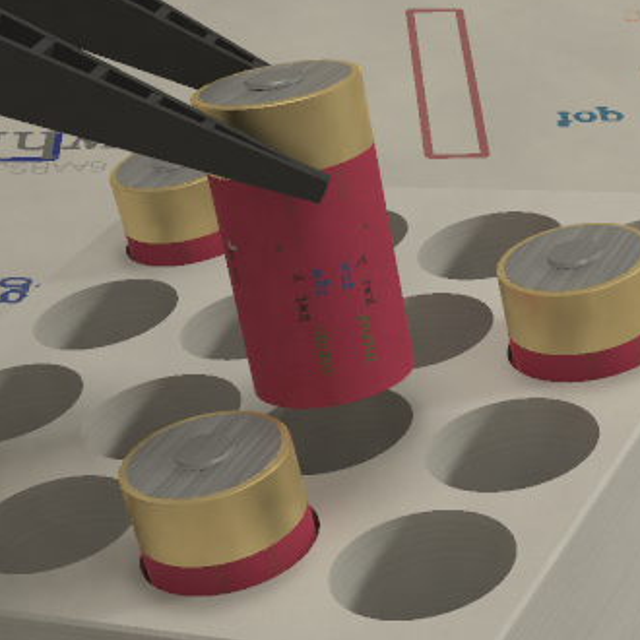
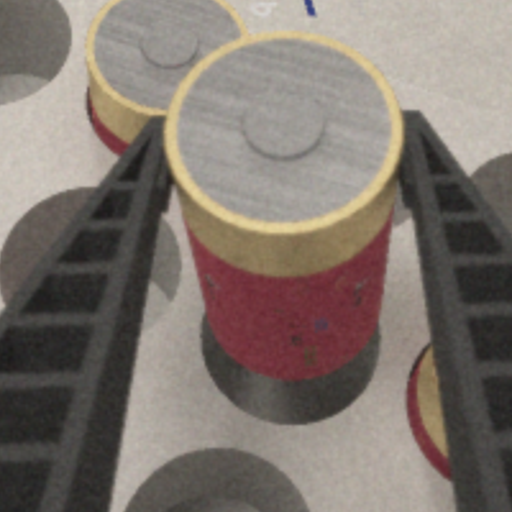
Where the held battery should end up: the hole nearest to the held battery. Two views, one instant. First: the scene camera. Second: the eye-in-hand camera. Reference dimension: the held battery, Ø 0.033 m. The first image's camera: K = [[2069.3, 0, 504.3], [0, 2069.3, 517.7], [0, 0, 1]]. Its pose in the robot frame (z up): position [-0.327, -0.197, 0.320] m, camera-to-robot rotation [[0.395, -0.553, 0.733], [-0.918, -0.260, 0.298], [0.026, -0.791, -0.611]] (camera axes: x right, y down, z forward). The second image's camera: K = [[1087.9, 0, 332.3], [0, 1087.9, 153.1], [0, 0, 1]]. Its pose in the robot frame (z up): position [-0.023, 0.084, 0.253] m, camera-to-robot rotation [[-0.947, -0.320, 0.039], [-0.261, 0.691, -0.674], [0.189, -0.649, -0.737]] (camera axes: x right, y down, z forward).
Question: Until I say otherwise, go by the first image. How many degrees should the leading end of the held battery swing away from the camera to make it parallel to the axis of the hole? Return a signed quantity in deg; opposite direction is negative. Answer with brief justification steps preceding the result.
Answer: If it were straight, the held battery would be seen about 63° from end-on
It's seen about 69° from end-on
Its rear end leans 69 - 63 = 6° farther from the camera, so its leading end points closer to the camera
Final answer: 6
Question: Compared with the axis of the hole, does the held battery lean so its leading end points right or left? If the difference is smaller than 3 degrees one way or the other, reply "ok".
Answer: ok
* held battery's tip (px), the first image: (334, 376)
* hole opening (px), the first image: (329, 429)
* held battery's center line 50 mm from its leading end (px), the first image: (286, 138)
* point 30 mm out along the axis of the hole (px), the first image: (296, 300)
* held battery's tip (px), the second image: (293, 295)
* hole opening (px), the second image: (291, 335)
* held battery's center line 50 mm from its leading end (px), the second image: (286, 164)
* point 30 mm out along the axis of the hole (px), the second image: (308, 275)
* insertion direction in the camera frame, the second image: [-0.13, 0.49, 0.86]
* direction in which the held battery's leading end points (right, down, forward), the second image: [-0.01, 0.50, 0.87]
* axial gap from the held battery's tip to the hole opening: 11.6 mm
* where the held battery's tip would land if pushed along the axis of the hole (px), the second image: (288, 317)
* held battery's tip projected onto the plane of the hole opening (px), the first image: (346, 425)
